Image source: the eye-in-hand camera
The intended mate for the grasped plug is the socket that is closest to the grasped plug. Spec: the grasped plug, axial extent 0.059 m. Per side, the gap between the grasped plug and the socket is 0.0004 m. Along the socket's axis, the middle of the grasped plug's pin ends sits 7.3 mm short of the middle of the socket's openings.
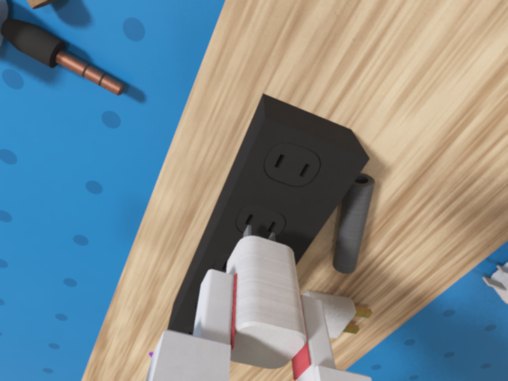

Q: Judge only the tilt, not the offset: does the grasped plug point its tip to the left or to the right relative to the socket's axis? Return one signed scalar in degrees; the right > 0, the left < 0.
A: 0

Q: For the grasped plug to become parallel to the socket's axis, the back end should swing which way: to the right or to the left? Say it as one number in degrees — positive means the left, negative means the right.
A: 0

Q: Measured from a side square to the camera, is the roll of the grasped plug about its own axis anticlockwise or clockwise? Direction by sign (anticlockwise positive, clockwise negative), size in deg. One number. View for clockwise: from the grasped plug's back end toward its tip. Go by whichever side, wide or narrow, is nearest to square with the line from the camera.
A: -25
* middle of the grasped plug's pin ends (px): (259, 233)
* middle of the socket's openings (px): (260, 223)
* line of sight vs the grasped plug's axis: 42°
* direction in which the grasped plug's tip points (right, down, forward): [-0.01, -0.57, 0.82]
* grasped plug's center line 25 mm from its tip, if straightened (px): (260, 271)
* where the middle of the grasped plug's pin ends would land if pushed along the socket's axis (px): (258, 223)
